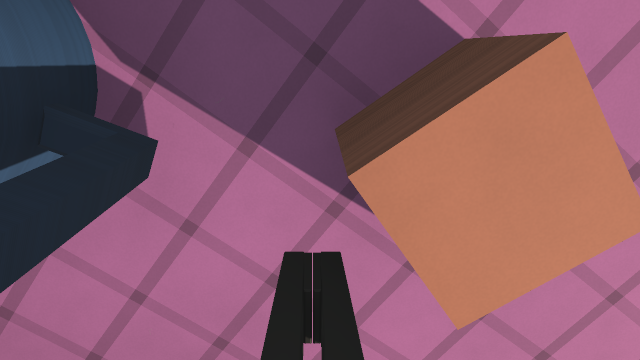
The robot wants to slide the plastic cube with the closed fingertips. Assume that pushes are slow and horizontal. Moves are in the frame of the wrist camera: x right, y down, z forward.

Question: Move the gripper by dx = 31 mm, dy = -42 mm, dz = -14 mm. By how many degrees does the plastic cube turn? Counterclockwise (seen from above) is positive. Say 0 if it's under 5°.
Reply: -44

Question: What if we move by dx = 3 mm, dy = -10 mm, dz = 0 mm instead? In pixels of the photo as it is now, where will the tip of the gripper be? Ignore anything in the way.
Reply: (321, 242)

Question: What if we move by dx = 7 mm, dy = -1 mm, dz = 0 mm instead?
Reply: (336, 272)
